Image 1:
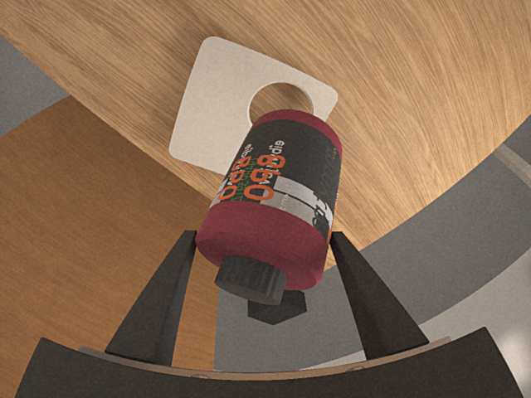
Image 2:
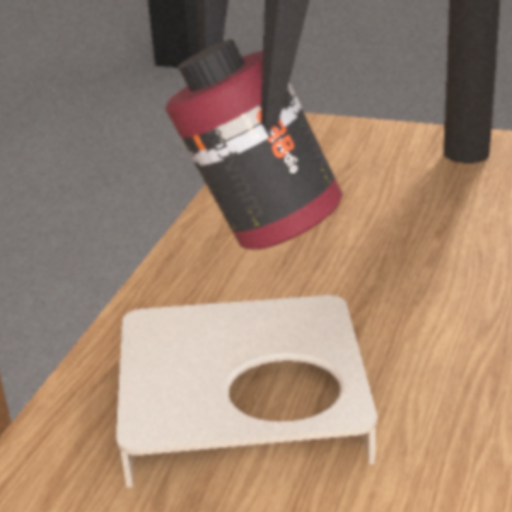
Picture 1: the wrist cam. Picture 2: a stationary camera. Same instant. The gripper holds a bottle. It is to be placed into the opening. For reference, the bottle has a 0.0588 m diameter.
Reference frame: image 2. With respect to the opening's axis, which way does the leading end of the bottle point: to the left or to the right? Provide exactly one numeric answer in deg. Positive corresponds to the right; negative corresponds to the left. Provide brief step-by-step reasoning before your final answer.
Leading end at [292, 221]
50 mm back along its center line: [246, 132]
If it were straight, that would be at [288, 126]
The difference has a component of 42.8 px to the left
At about 2.08 px/mm, that's 42.8 / 2.08 = 20.6 mm
Its back end leans asin(20.6 / 50) = 24° that way, so its leading end points to the right
Final answer: 24

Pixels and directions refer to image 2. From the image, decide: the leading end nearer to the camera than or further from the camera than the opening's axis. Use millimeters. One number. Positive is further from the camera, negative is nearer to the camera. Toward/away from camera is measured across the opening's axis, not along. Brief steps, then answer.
Image 2: leading end at [292, 221], opening at [284, 386]
Image 1: leading end at [294, 147], opening at [280, 113]
Let g be the gap along the axis, d the offset away from image 2's camera, and s the offset to the right in image 2
s ≈ 8.1 mm
In image 2 it looks 83.2 mm out along the axis: 0.82 g + 0.57 d = 83.2
In image 1 it looks 22.6 mm out along the axis: 0.32 g - 0.68 d - 0.66 s = 22.6
Solving: g = 98.0 mm, d = 5.0 mm
Final answer: 5.0

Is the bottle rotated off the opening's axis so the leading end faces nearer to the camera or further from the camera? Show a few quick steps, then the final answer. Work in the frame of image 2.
If it were straight, the bottle would be seen about 64° from end-on
It's seen about 74° from end-on
Its back end leans 74 - 64 = 10° further from the camera, so its leading end points nearer to the camera
Final answer: Nearer

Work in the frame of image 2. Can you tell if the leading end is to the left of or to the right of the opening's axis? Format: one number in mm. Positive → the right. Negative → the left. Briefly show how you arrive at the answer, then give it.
Leading end at [292, 221], opening at [284, 386]
Gap along the axis ≈ 97.9 mm
Pushed straight in, it lands at [298, 380]
Its miss has a component of 14.6 px to the right
Scale that way ≈ 1.79 px/mm
Offset = 14.6 / 1.79 = 8.2 mm
Final answer: 8.2
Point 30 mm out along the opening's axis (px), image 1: [283, 123]
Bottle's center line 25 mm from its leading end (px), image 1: [285, 177]
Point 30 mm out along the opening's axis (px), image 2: [282, 340]
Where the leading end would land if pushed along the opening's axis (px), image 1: [280, 104]

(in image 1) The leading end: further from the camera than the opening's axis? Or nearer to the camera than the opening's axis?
Nearer

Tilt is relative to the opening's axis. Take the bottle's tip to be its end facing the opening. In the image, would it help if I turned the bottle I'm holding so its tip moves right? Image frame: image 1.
No

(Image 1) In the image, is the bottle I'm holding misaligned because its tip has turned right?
Yes
